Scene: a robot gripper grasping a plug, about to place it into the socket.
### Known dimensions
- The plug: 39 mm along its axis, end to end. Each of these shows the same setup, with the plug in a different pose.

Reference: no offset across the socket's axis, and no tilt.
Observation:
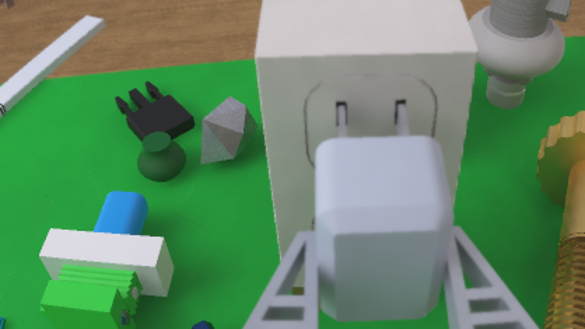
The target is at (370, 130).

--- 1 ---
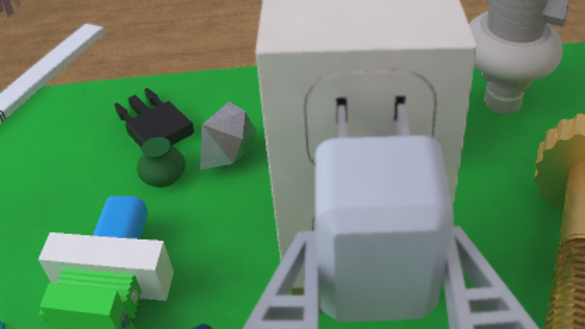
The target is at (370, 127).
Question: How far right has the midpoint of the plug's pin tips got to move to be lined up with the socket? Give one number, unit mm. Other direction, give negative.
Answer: 0.1
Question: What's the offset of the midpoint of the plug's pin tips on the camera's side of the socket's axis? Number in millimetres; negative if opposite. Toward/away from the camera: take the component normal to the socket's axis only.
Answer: 0.0
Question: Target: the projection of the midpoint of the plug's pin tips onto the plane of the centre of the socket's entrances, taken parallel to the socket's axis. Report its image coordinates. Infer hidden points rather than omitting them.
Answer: (370, 127)

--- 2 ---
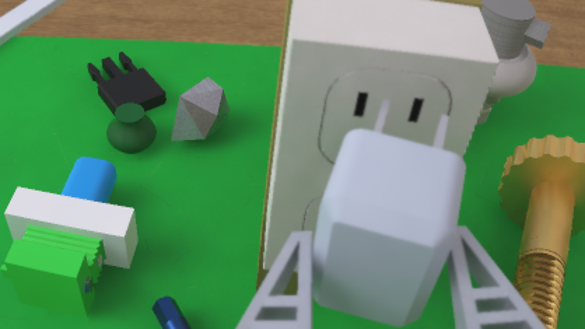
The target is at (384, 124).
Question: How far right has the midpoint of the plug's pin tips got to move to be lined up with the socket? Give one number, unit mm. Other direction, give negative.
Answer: -5.2
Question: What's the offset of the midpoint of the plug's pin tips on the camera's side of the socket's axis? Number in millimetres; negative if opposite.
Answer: 2.3
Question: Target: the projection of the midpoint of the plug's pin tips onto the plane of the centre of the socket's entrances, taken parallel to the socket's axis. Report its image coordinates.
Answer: (405, 113)

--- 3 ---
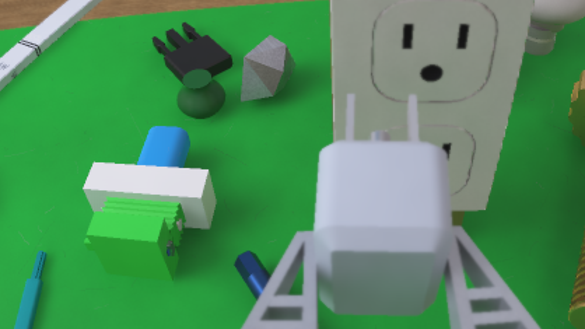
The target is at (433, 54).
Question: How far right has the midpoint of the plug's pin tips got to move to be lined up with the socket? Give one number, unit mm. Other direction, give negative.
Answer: 13.5
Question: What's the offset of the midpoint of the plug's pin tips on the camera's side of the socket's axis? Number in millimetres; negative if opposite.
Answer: -1.8
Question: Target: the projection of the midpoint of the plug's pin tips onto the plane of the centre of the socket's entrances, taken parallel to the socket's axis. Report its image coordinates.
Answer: (376, 66)

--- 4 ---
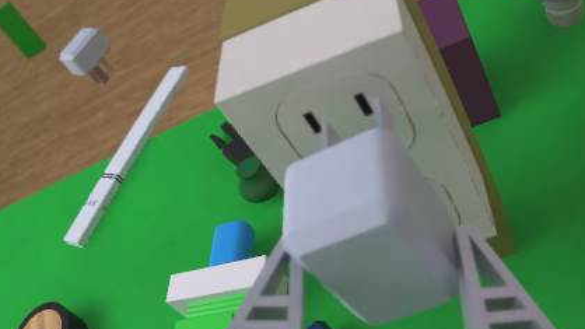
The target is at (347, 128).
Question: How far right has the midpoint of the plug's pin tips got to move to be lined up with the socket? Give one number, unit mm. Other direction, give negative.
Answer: -4.5
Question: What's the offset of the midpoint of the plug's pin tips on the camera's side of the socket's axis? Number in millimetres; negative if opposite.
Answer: 5.0
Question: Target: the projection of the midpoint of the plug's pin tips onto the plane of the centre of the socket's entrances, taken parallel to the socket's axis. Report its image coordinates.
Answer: (365, 111)

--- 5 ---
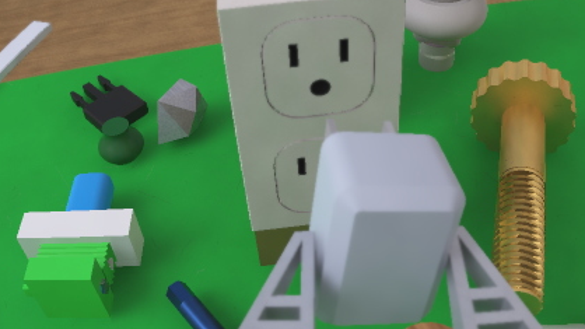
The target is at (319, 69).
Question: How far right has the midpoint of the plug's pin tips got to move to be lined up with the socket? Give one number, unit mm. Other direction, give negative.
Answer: -3.3
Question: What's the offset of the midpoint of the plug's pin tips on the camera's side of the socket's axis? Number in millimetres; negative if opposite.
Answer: -3.2
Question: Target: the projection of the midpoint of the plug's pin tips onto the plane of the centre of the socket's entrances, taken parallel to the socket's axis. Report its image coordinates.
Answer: (334, 76)

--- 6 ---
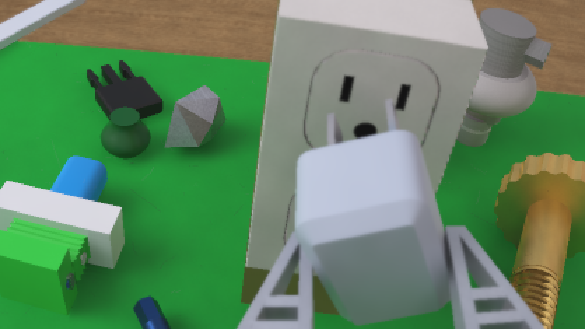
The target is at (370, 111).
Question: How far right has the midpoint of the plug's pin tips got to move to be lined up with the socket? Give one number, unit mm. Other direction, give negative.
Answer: 0.5
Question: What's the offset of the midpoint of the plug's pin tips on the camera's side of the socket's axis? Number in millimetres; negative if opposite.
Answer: -1.6
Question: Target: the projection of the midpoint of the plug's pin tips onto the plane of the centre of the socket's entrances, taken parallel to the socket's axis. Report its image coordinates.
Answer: (368, 117)

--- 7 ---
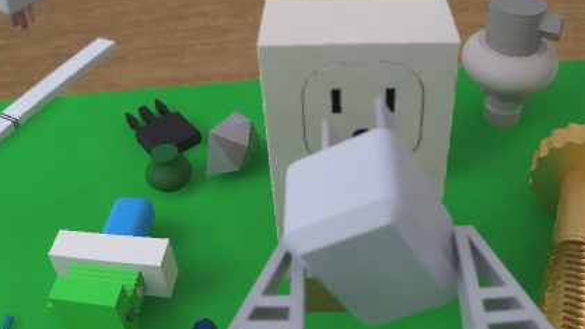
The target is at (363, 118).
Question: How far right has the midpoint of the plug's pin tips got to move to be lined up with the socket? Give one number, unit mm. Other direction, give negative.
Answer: -0.9
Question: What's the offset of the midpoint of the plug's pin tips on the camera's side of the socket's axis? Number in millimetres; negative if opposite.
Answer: 4.7
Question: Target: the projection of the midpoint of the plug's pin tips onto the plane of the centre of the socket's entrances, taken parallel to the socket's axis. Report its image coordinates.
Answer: (365, 102)
